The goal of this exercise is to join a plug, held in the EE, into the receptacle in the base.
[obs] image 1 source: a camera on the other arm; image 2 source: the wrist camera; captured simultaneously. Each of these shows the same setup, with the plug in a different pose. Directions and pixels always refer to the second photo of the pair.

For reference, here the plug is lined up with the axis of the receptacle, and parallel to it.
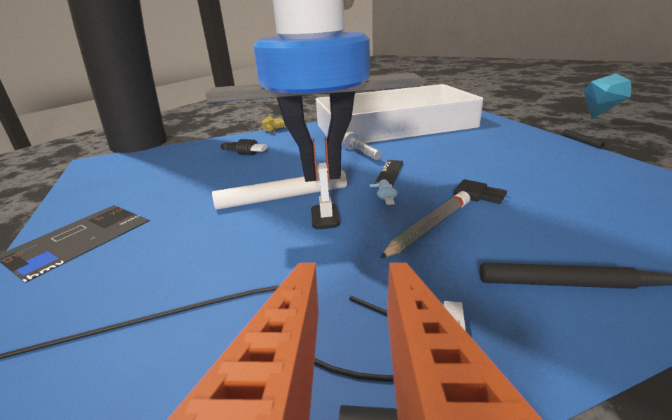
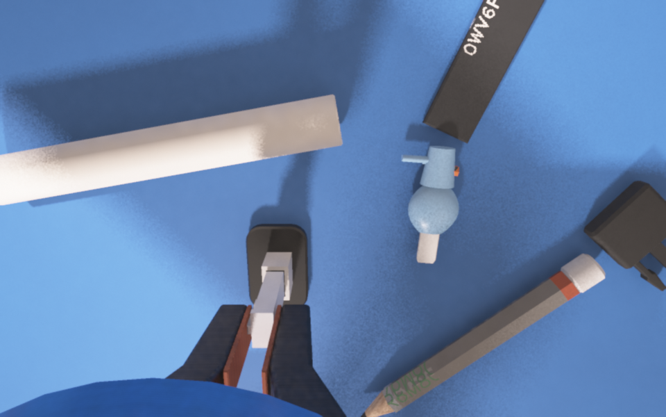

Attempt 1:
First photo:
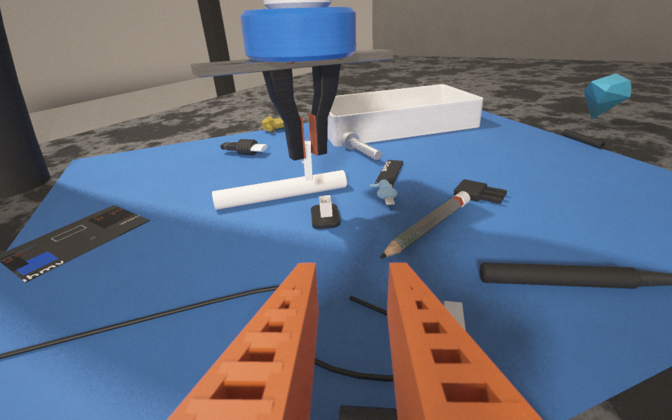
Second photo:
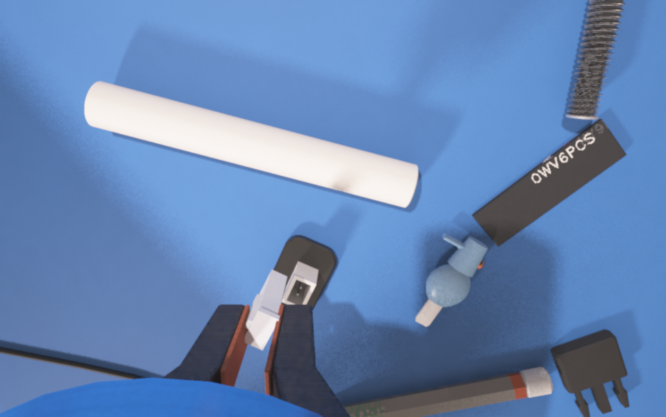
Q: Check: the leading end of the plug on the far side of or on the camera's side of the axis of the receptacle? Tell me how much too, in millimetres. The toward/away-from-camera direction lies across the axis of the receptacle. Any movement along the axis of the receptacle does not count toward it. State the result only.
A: Camera's side, 9.4 mm
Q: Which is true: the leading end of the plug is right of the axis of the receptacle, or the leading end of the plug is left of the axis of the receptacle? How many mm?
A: Left, 9.2 mm
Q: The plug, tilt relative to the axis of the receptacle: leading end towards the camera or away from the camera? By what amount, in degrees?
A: Away, 1°
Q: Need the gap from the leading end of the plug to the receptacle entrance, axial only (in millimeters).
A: 15.0 mm

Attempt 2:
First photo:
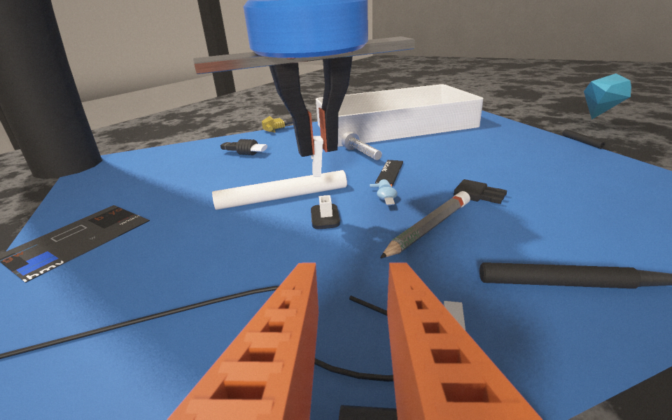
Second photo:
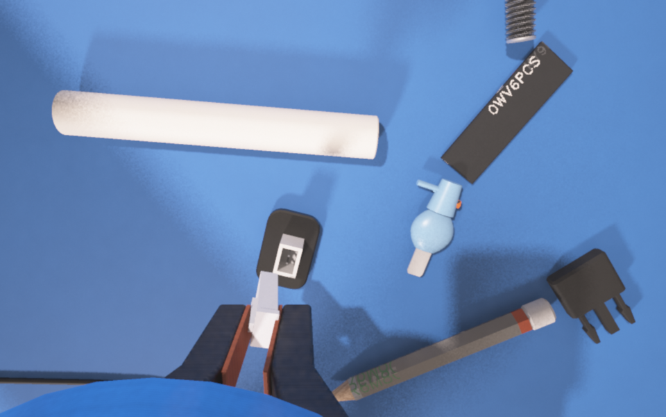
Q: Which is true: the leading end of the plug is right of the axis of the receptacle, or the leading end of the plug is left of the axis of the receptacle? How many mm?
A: Left, 4.7 mm
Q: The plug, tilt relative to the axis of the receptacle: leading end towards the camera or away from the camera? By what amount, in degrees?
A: 0°
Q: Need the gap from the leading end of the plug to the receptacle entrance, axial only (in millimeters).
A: 21.2 mm

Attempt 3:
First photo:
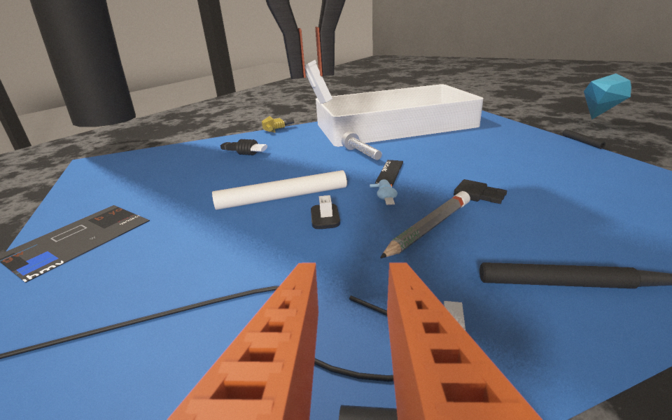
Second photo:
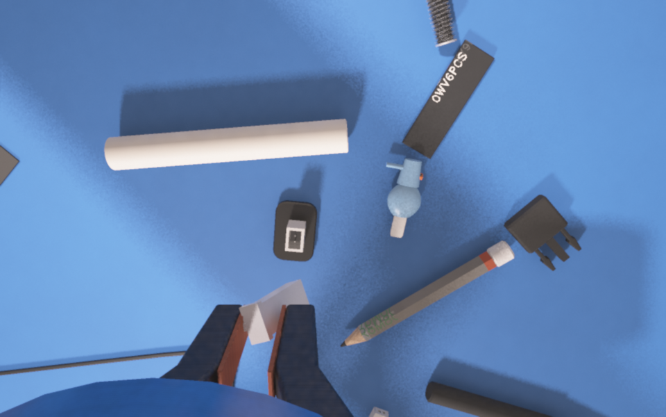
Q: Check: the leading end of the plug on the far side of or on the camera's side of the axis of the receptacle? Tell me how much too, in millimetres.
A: Camera's side, 9.3 mm
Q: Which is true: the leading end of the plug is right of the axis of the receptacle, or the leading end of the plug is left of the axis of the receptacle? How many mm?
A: Right, 5.6 mm
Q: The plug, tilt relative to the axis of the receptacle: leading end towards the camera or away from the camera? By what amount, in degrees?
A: Away, 5°
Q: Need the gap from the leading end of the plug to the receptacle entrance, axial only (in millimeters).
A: 70.5 mm

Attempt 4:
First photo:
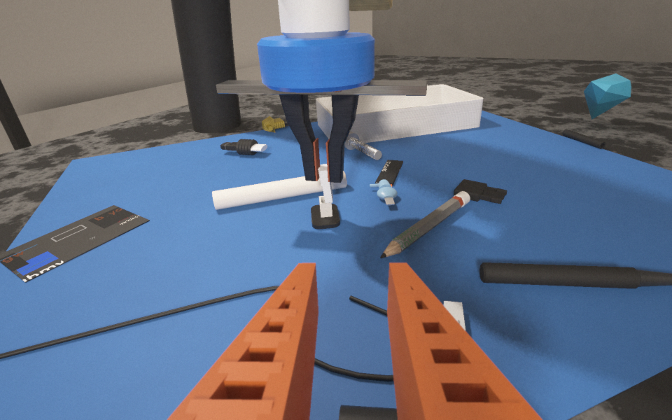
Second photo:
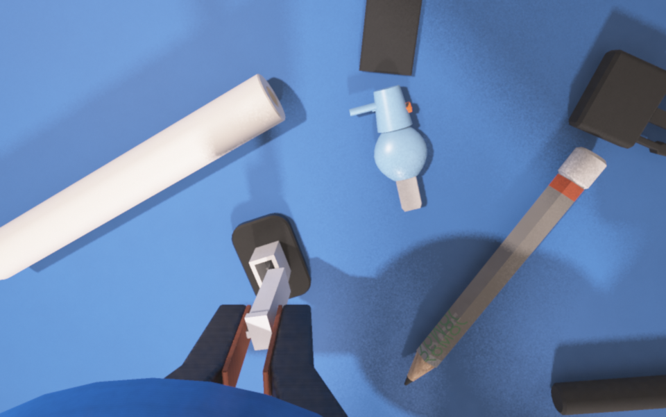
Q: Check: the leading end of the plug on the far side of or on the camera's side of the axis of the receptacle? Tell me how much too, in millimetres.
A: Far side, 0.4 mm
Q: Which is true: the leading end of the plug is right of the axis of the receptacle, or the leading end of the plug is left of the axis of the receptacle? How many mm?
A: Right, 4.0 mm
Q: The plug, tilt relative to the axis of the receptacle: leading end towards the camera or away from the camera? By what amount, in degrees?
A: Towards, 4°
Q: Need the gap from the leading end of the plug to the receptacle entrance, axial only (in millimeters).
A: 0.5 mm

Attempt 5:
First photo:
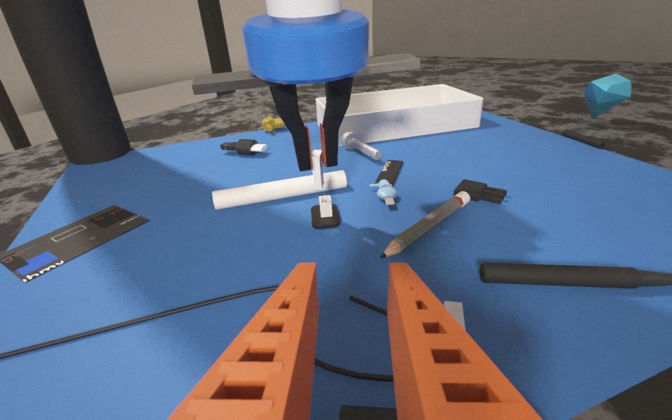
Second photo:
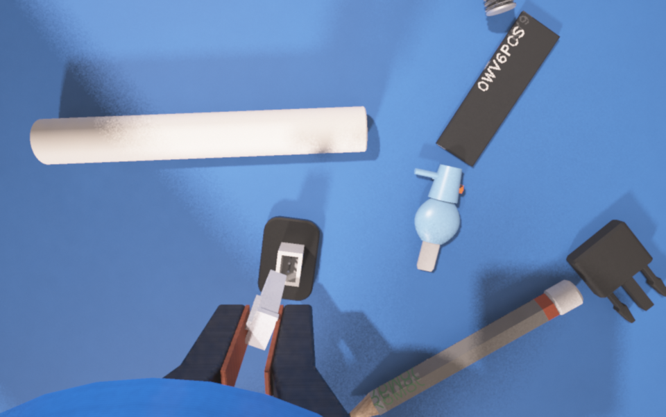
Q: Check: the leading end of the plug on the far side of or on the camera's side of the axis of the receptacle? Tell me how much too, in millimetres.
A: Far side, 2.2 mm
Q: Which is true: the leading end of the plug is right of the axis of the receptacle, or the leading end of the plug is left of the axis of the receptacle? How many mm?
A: Left, 3.2 mm
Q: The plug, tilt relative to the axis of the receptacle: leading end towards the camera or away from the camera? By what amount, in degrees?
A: Towards, 7°
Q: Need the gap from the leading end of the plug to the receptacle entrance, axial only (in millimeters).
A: 11.9 mm
